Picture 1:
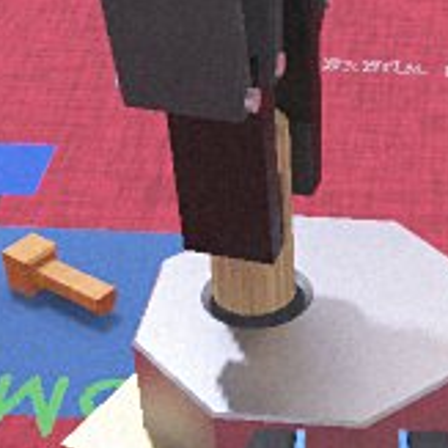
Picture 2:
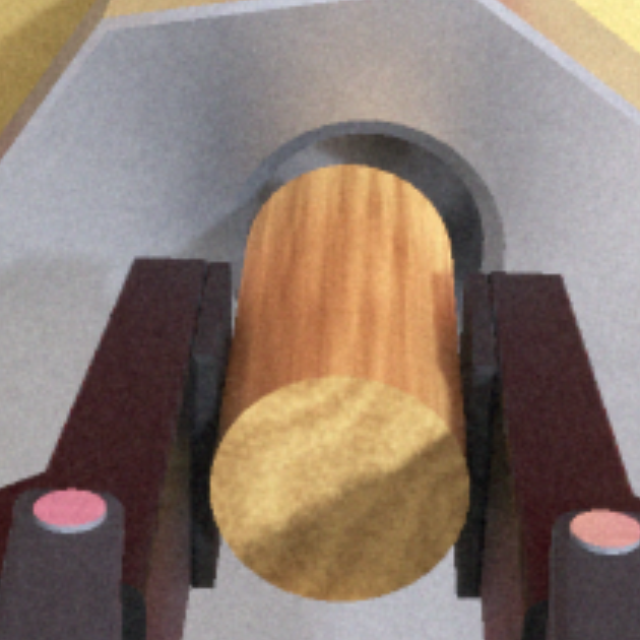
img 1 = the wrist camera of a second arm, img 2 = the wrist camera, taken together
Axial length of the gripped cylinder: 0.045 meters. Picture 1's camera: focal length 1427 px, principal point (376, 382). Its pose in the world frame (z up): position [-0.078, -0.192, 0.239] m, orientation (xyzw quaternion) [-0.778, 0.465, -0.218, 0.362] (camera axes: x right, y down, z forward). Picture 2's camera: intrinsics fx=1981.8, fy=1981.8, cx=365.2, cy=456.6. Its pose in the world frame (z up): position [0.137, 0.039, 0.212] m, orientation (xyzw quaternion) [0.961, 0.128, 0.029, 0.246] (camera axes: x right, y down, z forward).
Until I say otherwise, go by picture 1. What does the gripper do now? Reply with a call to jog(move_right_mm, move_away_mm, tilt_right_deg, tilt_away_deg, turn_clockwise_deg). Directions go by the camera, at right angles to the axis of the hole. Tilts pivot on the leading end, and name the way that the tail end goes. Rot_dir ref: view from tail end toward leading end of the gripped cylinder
jog(0.7, 1.5, 0, 0, 0)
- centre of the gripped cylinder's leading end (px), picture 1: (254, 290)
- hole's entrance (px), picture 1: (257, 294)
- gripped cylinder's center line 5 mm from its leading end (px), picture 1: (253, 273)
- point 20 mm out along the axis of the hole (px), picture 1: (252, 225)
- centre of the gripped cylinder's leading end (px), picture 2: (348, 262)
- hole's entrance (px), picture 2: (364, 254)
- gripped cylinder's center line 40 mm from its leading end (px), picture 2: (341, 461)
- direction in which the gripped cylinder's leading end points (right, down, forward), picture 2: [0.01, -0.48, 0.88]
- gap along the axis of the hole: 2.4 mm
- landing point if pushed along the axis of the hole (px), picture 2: (348, 253)
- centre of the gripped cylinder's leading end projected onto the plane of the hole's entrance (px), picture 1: (254, 298)
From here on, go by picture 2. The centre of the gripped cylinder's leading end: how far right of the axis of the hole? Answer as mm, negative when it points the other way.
-1.6
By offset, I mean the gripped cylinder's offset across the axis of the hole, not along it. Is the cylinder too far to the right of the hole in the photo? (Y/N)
N
